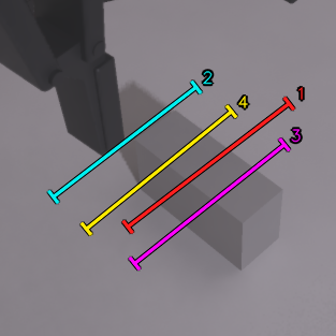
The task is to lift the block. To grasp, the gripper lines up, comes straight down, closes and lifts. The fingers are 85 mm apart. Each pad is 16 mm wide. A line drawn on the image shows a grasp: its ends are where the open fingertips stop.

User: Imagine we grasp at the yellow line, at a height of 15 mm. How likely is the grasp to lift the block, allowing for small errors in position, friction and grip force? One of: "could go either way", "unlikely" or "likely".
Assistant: likely
